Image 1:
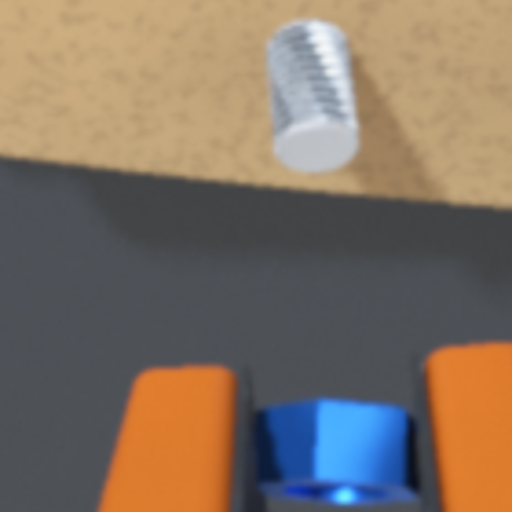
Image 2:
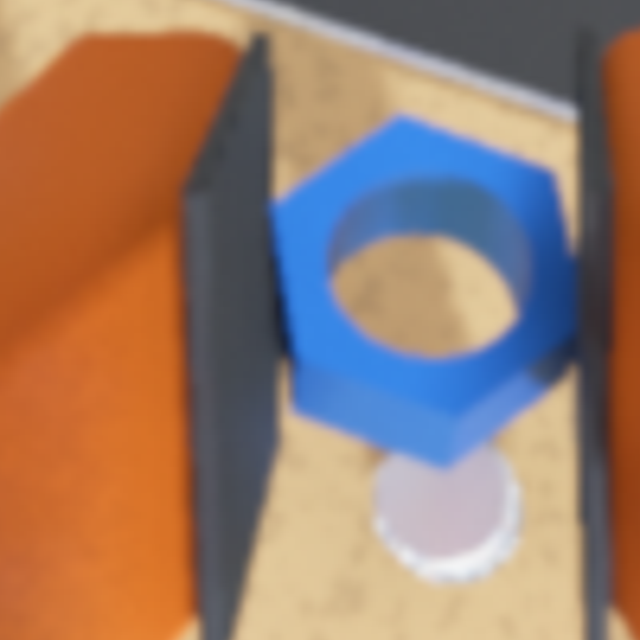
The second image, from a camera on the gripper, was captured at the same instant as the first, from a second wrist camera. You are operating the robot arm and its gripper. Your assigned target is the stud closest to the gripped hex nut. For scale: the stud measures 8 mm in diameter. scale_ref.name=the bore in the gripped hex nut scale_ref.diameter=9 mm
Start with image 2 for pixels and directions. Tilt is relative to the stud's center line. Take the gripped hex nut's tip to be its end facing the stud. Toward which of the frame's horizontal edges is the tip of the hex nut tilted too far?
Toward the bottom edge

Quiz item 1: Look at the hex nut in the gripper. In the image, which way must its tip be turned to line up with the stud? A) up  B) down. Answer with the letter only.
A

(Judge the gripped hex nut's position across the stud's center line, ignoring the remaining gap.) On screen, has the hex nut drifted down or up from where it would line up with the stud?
Up

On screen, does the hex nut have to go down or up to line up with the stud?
Down

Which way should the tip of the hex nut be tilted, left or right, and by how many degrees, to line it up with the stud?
Right, 8 degrees

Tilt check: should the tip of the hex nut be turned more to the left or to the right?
right
